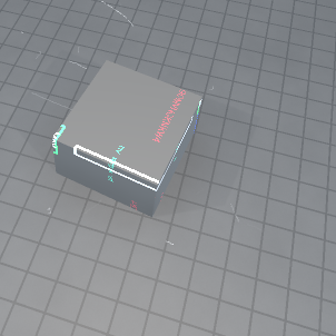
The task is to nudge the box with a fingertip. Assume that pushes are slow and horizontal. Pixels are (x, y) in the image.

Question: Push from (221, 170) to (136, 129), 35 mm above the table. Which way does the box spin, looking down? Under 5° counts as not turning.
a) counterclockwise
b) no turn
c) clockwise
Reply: b
